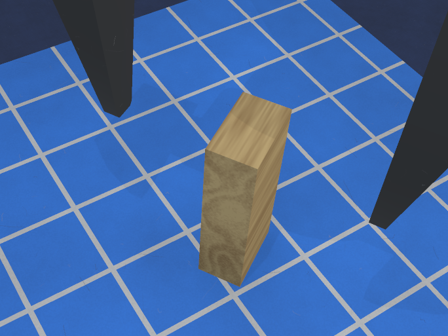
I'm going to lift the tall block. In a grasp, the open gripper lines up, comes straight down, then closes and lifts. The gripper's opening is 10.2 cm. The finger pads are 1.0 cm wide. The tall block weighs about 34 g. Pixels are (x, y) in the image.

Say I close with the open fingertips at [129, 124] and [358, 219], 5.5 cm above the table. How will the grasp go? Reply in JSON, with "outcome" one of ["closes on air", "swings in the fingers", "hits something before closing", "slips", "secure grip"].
{"outcome": "secure grip"}
